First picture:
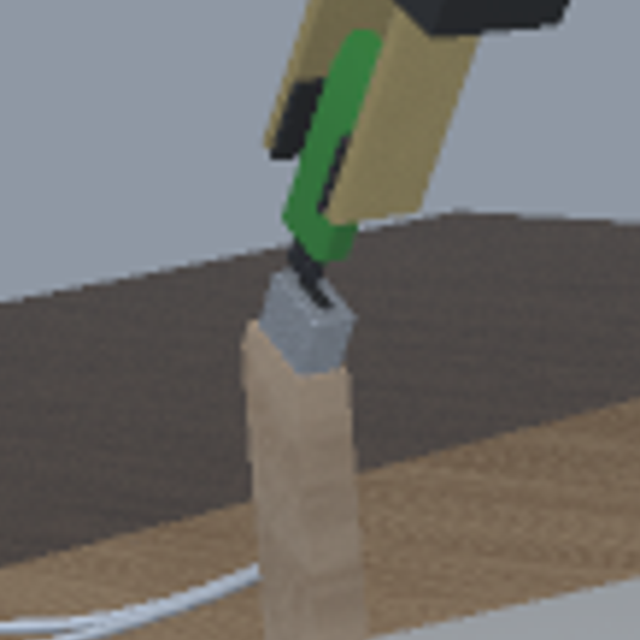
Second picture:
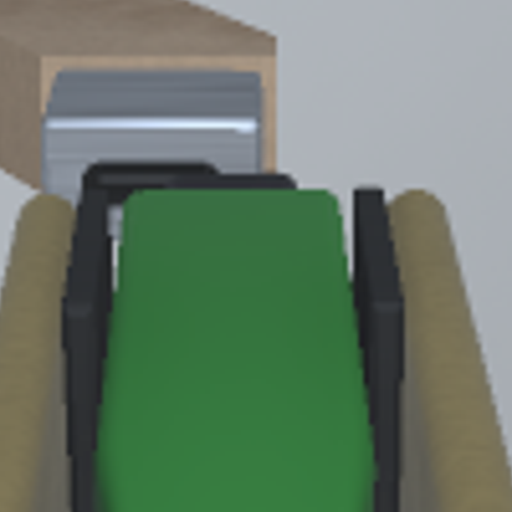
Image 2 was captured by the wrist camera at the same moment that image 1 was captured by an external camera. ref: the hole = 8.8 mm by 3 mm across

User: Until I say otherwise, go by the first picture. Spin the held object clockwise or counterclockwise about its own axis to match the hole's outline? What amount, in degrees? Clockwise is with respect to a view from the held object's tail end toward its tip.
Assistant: 0.7° clockwise
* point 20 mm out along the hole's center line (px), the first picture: (346, 196)
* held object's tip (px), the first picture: (302, 273)
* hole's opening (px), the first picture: (315, 293)
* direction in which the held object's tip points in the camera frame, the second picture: [0.01, -0.42, 0.91]
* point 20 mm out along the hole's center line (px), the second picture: (136, 310)
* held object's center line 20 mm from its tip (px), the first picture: (335, 174)
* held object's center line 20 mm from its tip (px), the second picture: (233, 328)
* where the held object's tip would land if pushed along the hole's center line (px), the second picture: (231, 189)
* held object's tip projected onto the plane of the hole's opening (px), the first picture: (301, 274)
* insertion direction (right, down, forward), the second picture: [0.02, -0.39, 0.92]

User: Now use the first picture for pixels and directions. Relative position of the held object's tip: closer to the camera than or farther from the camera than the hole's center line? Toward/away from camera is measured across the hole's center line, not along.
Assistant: farther

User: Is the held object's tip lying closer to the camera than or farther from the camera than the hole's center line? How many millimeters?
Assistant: 4 mm farther
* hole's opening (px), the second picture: (152, 184)
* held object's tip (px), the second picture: (231, 190)

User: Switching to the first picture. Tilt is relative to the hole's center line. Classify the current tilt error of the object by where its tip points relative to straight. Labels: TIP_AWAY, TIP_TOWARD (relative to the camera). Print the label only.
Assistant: TIP_TOWARD

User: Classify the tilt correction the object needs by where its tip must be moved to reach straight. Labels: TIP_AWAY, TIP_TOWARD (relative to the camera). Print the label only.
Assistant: TIP_AWAY

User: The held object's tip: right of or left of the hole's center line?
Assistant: left

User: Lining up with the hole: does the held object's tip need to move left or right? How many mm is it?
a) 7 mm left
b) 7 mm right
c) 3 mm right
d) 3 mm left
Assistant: c

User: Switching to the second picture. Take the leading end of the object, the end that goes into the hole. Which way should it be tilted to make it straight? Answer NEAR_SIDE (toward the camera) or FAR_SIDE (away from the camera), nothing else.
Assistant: FAR_SIDE

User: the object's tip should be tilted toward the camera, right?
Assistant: no
